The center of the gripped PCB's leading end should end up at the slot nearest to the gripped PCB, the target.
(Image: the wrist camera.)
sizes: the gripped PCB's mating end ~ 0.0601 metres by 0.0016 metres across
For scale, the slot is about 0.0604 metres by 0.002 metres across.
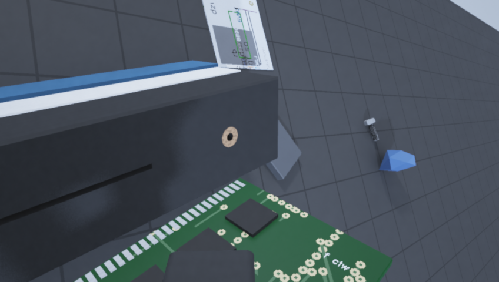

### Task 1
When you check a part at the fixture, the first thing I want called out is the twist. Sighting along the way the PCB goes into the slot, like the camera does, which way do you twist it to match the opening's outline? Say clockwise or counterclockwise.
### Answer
clockwise

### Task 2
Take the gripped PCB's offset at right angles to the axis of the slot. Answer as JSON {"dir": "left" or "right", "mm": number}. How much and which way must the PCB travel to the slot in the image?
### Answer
{"dir": "left", "mm": 7.5}

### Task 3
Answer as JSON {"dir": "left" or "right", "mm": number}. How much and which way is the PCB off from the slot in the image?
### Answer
{"dir": "right", "mm": 7.5}

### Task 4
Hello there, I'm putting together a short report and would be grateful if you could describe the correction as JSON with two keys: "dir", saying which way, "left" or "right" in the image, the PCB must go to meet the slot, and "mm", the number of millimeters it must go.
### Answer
{"dir": "left", "mm": 7.5}

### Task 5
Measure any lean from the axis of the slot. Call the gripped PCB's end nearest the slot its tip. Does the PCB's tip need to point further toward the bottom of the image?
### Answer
Yes

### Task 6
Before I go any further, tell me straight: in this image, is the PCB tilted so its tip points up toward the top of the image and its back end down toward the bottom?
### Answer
Yes

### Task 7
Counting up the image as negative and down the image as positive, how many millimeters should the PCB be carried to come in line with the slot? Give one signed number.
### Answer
+3.0 mm

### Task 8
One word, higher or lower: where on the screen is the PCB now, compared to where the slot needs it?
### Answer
higher

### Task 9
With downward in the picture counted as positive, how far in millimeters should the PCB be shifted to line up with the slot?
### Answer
+3.0 mm
